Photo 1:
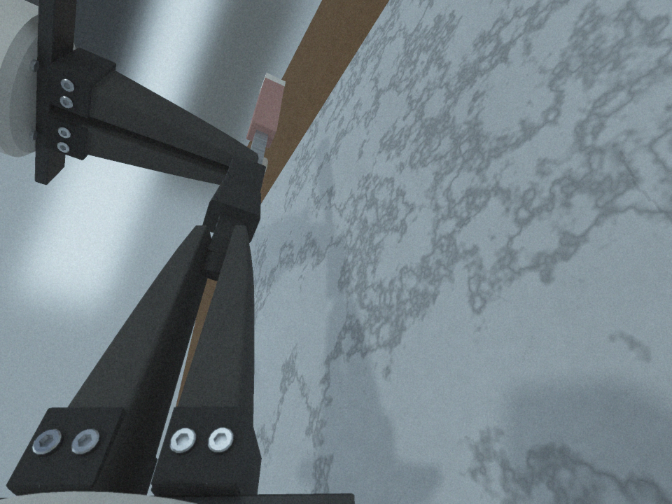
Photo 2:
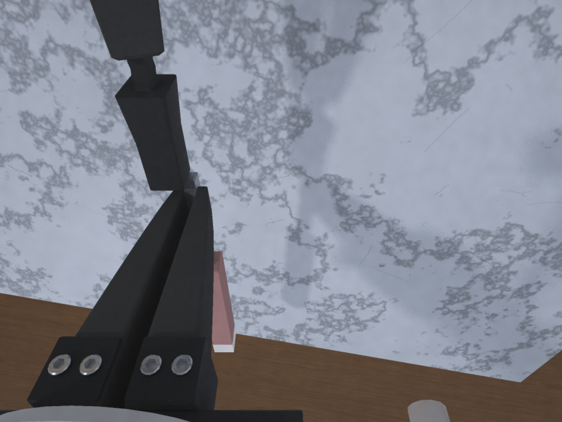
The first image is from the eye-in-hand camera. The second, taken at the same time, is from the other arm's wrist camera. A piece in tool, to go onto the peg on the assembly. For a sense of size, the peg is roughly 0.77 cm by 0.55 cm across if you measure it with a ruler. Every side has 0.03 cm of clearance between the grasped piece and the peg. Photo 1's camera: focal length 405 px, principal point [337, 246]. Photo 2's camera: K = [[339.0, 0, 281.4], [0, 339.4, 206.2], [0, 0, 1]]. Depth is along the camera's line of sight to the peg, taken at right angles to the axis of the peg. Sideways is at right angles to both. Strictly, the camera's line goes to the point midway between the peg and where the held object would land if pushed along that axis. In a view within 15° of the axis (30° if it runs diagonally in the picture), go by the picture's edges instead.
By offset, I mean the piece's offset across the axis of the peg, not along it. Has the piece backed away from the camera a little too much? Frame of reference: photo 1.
No
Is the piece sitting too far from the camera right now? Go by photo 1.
No
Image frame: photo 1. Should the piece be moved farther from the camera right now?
Yes
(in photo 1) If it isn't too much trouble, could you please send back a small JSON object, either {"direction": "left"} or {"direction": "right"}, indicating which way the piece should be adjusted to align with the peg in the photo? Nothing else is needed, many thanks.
{"direction": "right"}
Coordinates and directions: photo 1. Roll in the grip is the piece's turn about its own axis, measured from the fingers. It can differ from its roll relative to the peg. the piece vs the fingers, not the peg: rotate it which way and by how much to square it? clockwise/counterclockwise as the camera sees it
counterclockwise, 24°
